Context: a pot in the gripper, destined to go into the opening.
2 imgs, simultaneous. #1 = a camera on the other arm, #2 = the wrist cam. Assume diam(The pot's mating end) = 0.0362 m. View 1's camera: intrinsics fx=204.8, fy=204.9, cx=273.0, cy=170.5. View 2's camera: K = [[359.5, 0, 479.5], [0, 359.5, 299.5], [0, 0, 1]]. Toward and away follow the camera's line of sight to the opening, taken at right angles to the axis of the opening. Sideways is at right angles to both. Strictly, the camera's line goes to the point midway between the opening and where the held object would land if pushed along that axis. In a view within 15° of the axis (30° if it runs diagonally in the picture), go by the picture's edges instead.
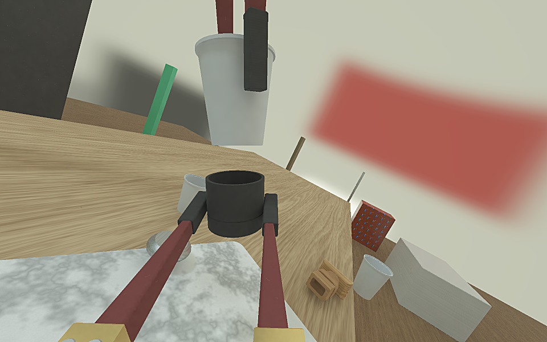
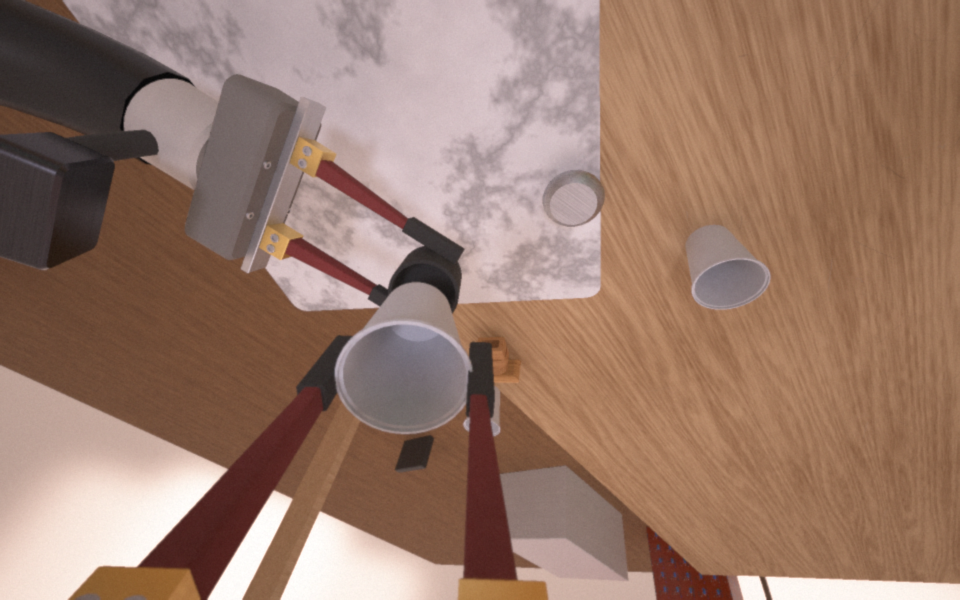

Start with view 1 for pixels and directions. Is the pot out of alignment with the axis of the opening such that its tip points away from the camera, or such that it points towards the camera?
towards
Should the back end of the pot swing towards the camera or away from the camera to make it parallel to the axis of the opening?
towards
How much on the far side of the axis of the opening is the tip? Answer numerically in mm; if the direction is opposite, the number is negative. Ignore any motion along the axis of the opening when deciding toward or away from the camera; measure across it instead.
+0.8
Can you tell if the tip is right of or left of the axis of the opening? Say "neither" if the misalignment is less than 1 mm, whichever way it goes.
right
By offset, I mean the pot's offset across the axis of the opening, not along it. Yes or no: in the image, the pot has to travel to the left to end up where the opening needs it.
Yes
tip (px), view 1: x=237, y=145
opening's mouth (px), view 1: x=235, y=176
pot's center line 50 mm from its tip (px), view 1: x=236, y=72
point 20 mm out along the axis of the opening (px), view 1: x=235, y=150
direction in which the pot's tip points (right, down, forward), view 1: [-0.01, 0.99, 0.14]
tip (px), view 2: x=417, y=313
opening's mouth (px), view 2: x=423, y=294
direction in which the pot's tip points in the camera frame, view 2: [-0.08, -0.40, 0.91]
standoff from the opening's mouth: 23.5 mm
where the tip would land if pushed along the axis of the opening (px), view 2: x=423, y=297
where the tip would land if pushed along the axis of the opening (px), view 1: x=238, y=176
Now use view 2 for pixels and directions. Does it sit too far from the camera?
Yes.
